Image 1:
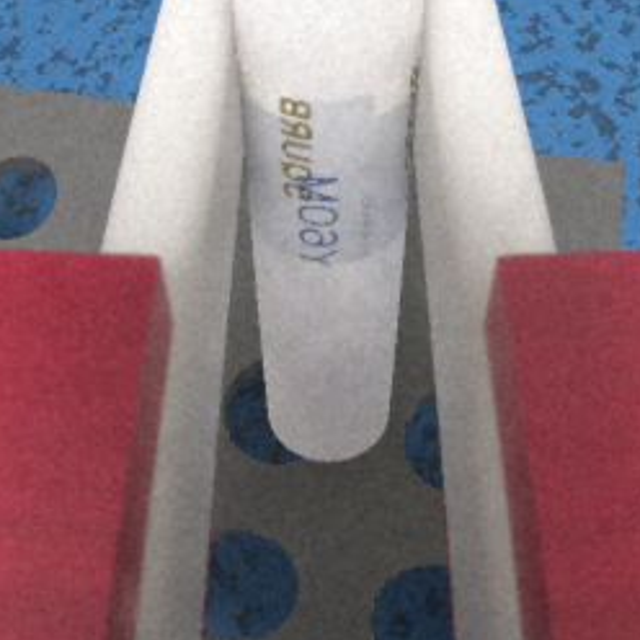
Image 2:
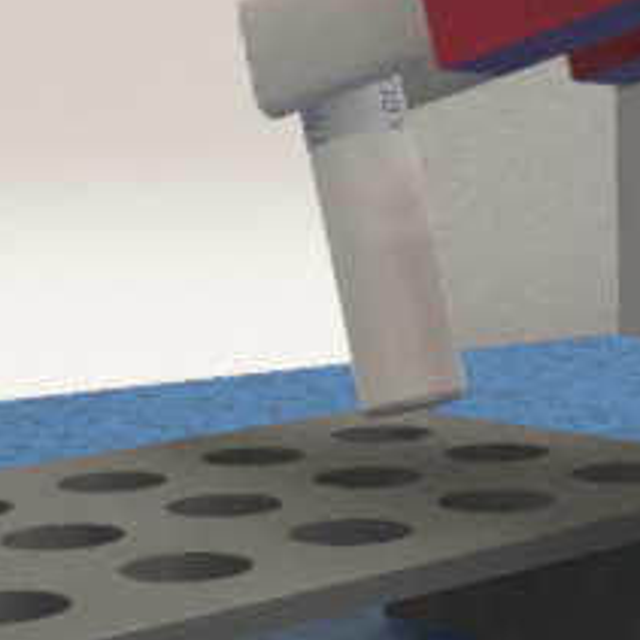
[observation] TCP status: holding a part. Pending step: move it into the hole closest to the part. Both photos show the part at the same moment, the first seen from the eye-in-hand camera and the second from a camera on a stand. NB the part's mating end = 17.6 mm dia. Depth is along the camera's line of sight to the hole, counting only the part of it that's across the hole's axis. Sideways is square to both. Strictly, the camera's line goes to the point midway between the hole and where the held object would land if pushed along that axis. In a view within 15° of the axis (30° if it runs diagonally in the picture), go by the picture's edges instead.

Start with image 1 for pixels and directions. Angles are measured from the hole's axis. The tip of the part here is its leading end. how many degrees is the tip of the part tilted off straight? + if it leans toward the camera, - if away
+14°
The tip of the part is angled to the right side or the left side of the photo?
It is angled to the left side.
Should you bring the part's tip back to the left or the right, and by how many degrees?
The right, 9°
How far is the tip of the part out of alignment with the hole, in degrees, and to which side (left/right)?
9 degrees, left
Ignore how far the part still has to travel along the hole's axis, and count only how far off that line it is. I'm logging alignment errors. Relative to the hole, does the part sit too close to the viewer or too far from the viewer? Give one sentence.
It sits too close to the viewer.
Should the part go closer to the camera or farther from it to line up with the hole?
Farther
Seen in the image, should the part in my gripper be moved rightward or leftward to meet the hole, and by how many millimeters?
Leftward, 7.0 mm
